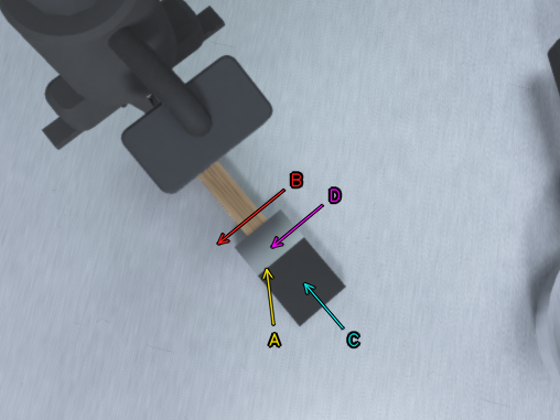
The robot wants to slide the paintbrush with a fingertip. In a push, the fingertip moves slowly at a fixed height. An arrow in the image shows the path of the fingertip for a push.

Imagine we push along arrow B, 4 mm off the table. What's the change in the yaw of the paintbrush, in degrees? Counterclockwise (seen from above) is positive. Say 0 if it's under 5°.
32
